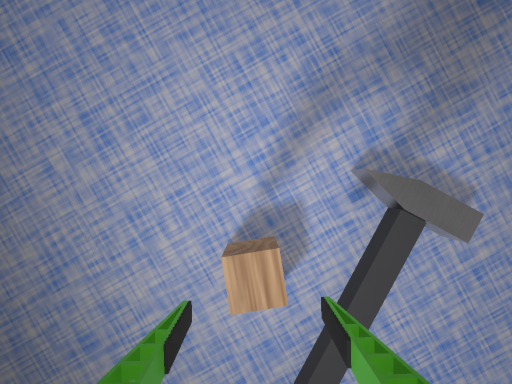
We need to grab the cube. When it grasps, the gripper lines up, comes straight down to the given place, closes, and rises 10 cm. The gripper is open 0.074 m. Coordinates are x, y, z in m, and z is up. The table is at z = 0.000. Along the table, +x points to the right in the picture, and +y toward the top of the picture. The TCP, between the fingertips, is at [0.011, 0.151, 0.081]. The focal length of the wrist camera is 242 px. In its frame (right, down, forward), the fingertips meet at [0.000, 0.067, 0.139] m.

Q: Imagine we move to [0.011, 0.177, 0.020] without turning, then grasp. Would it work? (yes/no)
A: no

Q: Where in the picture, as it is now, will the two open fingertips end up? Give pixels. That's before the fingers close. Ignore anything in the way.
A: [210, 241] and [300, 239]
